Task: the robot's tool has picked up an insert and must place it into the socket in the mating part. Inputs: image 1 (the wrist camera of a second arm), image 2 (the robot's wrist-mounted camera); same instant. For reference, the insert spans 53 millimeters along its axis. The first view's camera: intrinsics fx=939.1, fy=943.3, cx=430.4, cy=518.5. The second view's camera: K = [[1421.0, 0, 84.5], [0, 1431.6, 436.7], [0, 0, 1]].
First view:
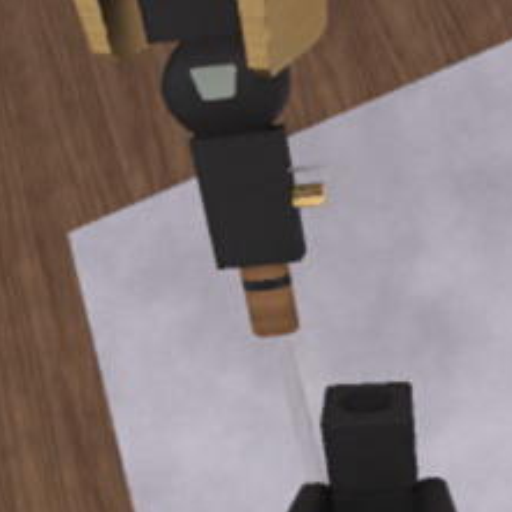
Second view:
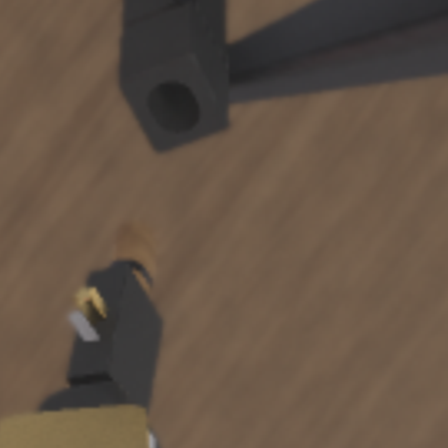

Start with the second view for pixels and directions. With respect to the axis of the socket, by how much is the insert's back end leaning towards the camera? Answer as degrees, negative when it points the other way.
-7

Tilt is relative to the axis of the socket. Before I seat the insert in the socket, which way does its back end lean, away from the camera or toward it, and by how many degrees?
Away from the camera, by 7 degrees.

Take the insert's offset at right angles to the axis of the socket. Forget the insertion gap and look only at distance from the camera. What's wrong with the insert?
Too far from the camera.

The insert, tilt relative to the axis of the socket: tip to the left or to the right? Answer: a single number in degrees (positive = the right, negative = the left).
7

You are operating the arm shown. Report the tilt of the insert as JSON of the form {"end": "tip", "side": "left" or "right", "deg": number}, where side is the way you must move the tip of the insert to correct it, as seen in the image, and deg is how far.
{"end": "tip", "side": "left", "deg": 7}

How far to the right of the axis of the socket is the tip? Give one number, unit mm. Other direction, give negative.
-3.4

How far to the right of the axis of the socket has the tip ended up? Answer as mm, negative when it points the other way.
-3.4

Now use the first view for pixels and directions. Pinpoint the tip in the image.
(276, 330)

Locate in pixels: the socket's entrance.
(366, 401)

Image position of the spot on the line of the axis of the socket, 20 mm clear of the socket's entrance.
(348, 236)

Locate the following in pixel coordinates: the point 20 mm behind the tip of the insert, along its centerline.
(242, 156)

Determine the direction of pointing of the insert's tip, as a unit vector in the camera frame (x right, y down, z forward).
[0.11, 0.85, 0.51]

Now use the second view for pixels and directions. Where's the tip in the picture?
(138, 238)

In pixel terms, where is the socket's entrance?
(174, 107)

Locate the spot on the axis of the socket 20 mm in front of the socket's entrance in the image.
(172, 234)

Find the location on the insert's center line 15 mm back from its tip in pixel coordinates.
(117, 345)

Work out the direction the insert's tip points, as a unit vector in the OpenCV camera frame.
[0.16, -0.82, 0.55]

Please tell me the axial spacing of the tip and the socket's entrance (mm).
4.8

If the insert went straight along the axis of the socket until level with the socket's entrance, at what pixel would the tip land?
(139, 209)

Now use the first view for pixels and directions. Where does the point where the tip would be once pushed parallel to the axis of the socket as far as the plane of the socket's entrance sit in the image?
(282, 365)

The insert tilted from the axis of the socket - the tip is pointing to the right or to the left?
right

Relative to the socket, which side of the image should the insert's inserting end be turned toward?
Left

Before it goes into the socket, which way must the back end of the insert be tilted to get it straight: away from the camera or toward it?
The back end must be tilted 9° toward the camera.

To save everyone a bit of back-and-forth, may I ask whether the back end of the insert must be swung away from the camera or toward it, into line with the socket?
Toward
